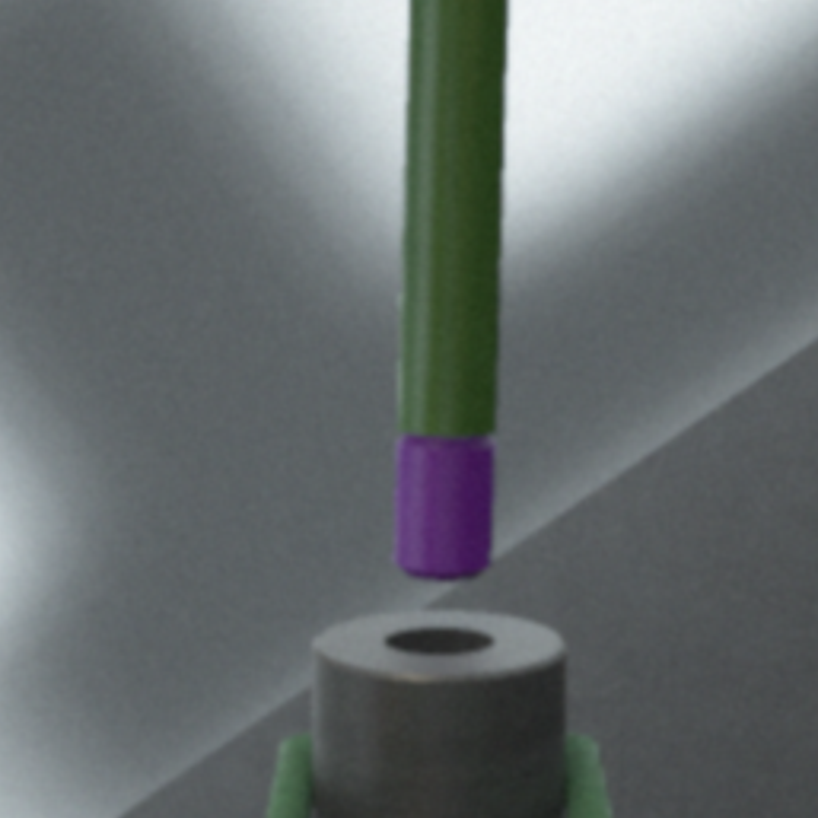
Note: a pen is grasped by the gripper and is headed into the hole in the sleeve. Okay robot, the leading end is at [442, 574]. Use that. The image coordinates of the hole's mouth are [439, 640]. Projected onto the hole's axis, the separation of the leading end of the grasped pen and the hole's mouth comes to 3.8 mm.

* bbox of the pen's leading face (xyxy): [405, 566, 479, 582]
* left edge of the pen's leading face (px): [405, 573]
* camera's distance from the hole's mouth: 16.2 cm
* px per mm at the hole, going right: 12.5
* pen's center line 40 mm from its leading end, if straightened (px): [442, 79]
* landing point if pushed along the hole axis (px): [442, 618]
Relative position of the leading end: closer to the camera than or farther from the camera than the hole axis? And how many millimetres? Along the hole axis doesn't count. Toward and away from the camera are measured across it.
farther, 7 mm
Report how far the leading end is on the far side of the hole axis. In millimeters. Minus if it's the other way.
+7
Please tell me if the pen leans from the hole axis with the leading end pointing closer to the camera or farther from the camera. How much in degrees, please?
closer, 1.4 degrees
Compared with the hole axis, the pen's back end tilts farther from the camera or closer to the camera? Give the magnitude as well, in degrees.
farther, 1.4 degrees
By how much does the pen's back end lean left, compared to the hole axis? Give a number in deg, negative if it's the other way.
-1.6
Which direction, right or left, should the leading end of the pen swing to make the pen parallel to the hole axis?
right
